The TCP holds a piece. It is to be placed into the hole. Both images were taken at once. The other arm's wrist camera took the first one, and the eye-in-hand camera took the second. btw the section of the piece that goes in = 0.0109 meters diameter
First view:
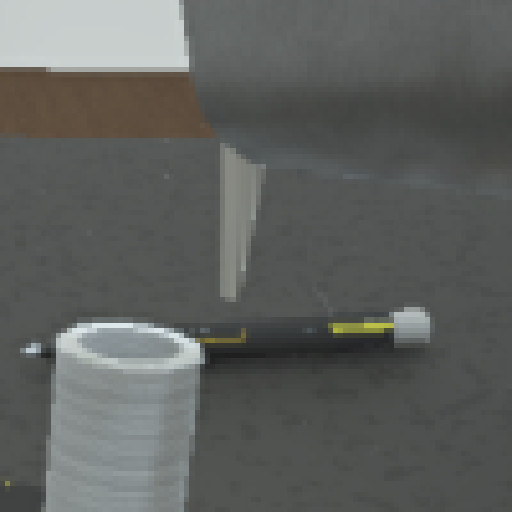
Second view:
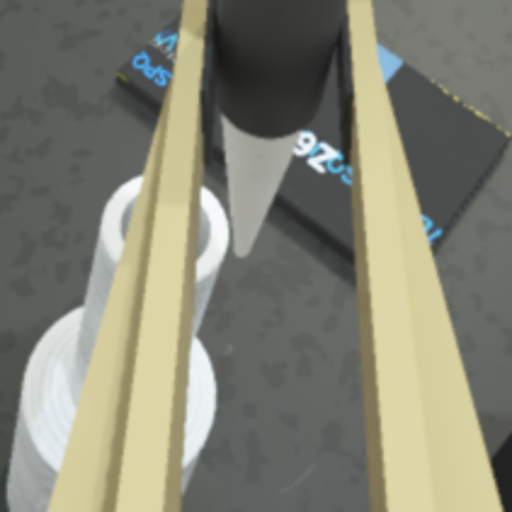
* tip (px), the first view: [230, 296]
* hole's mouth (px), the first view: [129, 344]
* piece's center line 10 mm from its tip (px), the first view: [237, 228]
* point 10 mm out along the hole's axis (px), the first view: [136, 273]
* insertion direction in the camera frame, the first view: [-0.07, 0.94, 0.33]
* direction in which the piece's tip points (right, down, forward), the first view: [-0.01, 0.84, 0.54]
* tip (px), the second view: [241, 249]
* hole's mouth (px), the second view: [166, 227]
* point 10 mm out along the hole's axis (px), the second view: [175, 192]
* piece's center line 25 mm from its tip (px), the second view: [252, 185]
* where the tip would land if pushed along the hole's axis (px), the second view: [230, 279]
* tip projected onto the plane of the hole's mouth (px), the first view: [223, 359]
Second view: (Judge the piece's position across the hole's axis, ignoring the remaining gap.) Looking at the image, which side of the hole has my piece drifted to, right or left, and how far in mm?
Right, 12.0 mm
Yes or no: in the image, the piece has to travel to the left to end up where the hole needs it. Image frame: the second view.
Yes
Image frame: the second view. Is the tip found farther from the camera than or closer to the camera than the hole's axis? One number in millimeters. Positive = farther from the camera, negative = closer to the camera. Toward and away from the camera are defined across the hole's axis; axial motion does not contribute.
-4.9
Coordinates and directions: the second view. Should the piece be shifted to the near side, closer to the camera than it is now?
No
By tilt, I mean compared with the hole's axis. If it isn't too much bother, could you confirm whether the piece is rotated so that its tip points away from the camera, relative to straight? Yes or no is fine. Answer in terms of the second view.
Yes
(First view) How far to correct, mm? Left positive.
12.7 mm
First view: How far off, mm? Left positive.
-12.7 mm
